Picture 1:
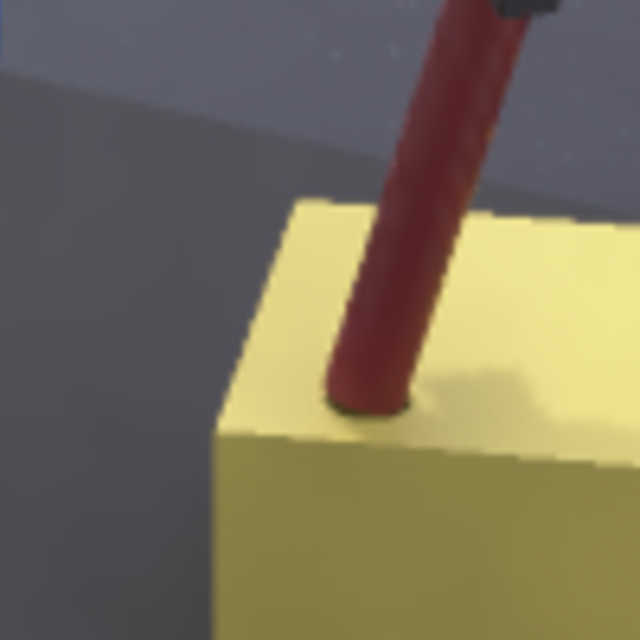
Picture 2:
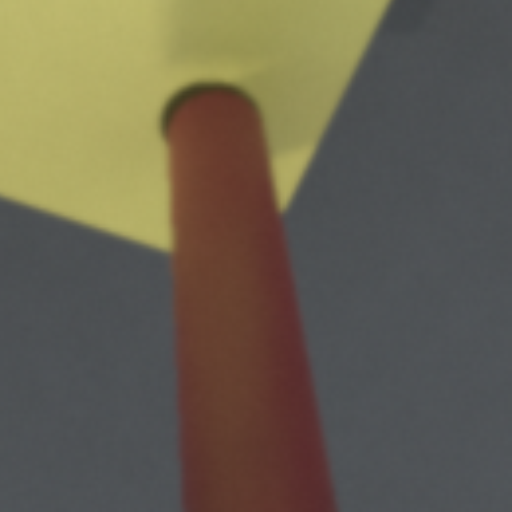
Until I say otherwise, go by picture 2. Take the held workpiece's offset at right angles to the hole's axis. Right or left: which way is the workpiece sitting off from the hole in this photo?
right
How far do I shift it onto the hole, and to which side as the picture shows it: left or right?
0.7 mm to the left
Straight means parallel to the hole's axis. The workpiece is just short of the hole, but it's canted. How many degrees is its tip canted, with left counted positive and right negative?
+5°
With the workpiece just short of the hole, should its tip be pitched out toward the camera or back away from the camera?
Out toward the camera
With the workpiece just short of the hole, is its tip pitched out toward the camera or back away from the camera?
Back away from the camera
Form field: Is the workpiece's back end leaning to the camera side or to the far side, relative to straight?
The back end leans 14° to the camera side.
